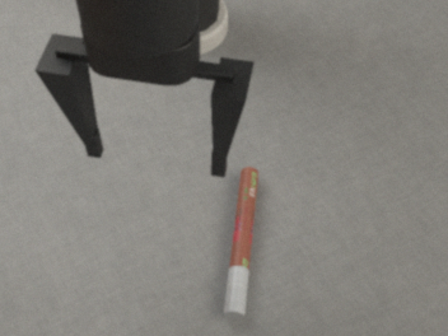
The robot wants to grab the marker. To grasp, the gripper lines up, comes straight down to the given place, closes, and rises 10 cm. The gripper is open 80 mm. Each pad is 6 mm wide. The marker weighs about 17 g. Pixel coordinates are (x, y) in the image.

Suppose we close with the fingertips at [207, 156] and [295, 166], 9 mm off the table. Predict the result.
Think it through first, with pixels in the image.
Way in: clear.
Between the pads: nothing. They close 9 mm to the side of it.
Answer: The fingers miss it, and close on air.
